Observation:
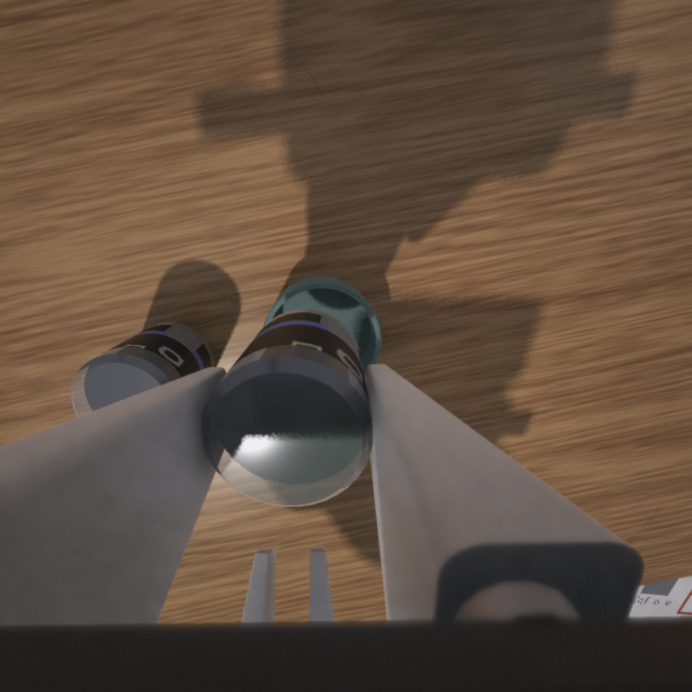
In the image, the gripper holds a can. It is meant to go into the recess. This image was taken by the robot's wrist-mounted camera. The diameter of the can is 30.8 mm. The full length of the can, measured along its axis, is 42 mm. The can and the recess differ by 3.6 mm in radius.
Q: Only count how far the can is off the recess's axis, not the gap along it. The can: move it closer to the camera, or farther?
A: Farther

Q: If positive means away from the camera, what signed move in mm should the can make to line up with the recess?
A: +1.6 mm

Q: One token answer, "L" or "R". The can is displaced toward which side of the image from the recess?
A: L

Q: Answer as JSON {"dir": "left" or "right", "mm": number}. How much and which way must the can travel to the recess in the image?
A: {"dir": "right", "mm": 4.6}

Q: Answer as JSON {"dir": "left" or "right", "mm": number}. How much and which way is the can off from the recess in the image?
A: {"dir": "left", "mm": 4.6}

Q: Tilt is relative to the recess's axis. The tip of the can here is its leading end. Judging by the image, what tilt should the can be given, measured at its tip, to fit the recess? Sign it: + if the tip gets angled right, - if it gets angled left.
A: -3°

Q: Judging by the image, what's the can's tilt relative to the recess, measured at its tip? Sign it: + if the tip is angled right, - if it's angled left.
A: 3°
